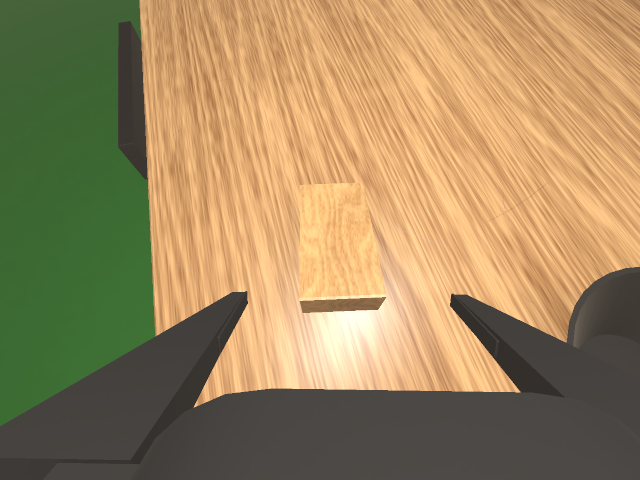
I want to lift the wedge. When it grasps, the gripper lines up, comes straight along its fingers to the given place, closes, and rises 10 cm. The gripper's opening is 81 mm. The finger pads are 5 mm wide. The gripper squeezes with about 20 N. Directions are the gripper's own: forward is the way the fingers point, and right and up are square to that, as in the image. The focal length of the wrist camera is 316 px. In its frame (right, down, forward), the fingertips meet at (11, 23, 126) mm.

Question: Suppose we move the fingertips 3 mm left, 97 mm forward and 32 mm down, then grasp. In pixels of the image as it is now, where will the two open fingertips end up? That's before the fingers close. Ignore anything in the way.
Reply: (277, 281) and (389, 282)

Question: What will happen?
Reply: It's held firmly, and lifts cleanly.
